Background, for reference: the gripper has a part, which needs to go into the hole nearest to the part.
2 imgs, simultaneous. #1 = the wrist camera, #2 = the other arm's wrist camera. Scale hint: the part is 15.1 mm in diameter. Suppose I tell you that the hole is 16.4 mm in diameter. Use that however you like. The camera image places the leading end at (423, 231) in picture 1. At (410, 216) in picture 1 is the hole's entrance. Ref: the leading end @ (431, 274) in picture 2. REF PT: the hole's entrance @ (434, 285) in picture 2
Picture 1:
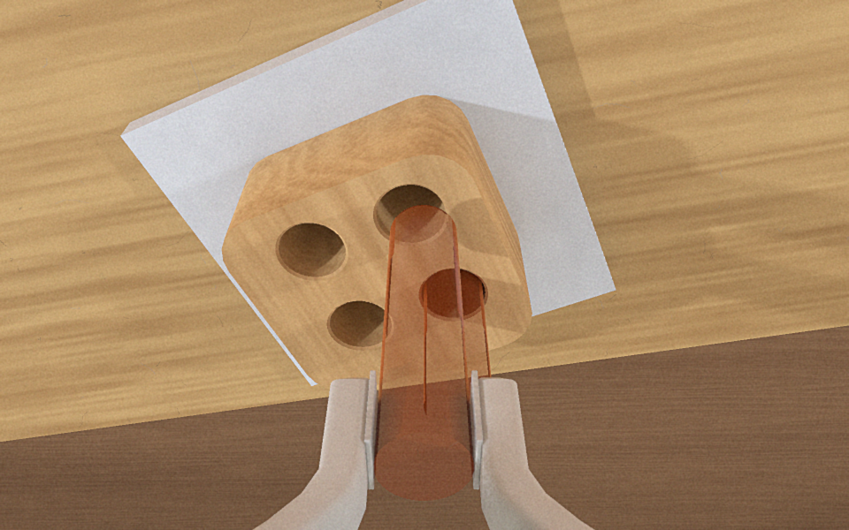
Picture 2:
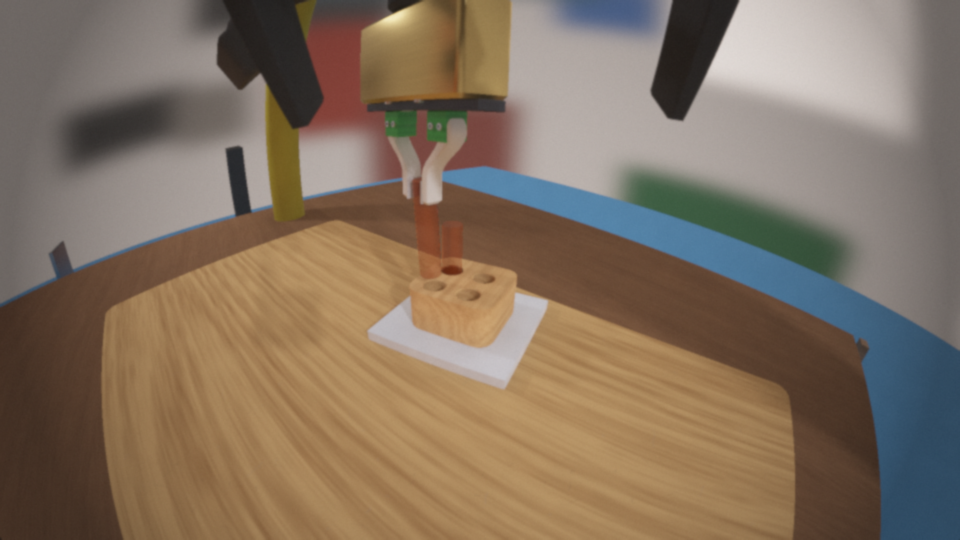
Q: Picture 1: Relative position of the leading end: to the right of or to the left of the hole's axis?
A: right

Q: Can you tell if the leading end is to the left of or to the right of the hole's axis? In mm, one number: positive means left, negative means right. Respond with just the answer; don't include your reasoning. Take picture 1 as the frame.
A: -3.0

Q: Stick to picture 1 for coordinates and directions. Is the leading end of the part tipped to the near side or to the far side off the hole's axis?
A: far side
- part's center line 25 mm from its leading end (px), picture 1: (423, 297)
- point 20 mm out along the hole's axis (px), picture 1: (409, 268)
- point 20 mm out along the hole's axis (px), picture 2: (433, 259)
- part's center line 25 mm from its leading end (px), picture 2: (428, 241)
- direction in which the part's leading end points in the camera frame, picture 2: [0.00, 0.88, 0.48]
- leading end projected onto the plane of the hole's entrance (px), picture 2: (431, 283)
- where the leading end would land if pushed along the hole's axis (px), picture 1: (423, 213)

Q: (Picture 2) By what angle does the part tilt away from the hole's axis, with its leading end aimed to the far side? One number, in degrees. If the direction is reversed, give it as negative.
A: 2

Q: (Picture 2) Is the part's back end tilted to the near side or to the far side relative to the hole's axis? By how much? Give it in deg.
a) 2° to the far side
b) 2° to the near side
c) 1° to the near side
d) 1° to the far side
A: b
